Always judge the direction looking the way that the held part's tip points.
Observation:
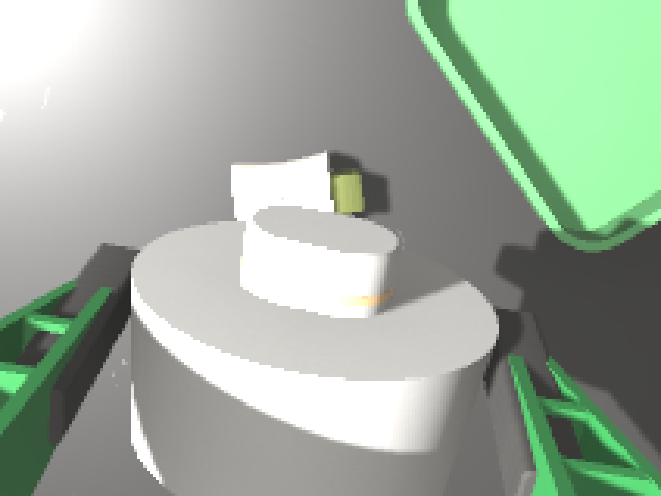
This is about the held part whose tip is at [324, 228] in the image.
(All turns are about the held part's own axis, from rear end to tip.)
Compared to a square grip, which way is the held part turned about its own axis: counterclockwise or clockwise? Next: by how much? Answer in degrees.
8 degrees counterclockwise
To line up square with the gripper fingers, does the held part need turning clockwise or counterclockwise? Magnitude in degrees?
8 degrees clockwise
